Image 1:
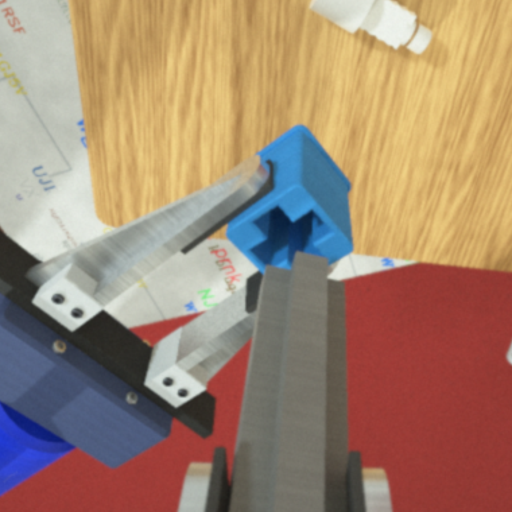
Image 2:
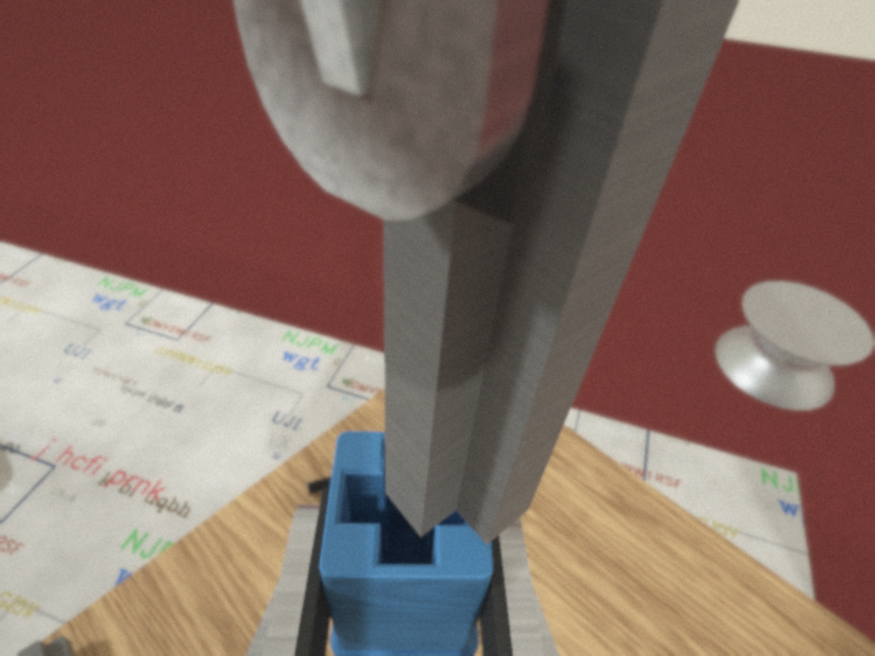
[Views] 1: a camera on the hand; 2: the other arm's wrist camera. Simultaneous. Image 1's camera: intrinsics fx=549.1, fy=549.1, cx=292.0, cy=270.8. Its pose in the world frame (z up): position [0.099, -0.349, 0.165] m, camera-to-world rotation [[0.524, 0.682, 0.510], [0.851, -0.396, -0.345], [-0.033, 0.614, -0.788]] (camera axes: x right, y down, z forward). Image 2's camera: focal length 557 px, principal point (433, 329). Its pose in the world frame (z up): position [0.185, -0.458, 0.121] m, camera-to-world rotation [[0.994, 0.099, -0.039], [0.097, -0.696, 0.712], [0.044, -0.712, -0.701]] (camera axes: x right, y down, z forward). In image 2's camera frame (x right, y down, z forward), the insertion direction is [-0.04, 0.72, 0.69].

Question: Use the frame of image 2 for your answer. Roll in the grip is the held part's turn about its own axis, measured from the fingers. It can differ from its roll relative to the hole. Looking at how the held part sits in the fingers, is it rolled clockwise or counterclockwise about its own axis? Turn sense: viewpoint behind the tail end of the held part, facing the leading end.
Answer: clockwise
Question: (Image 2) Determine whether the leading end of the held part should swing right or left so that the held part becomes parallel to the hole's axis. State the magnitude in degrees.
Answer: 1° right
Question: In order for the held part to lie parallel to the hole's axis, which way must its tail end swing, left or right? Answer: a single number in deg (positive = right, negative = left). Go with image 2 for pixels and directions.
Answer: -1
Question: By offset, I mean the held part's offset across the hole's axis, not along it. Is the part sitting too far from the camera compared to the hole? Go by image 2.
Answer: No
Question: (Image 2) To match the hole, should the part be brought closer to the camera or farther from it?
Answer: Farther
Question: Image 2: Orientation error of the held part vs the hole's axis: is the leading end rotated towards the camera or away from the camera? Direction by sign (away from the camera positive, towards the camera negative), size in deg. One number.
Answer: 3
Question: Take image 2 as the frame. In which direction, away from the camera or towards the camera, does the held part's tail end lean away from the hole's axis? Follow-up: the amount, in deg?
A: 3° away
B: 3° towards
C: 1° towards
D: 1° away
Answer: B
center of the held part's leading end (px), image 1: (302, 282)
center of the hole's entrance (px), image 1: (290, 242)
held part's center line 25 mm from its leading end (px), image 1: (298, 342)
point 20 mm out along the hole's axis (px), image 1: (288, 282)
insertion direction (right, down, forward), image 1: [0.03, -0.61, 0.79]
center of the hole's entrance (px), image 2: (408, 496)
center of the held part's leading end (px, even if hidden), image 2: (458, 476)
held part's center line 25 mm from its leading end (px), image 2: (474, 390)
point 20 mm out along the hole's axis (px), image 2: (410, 434)
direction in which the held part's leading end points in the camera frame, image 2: [-0.06, 0.68, 0.73]
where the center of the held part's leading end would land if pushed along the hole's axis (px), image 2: (454, 504)
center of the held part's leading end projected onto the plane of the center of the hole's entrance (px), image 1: (302, 262)
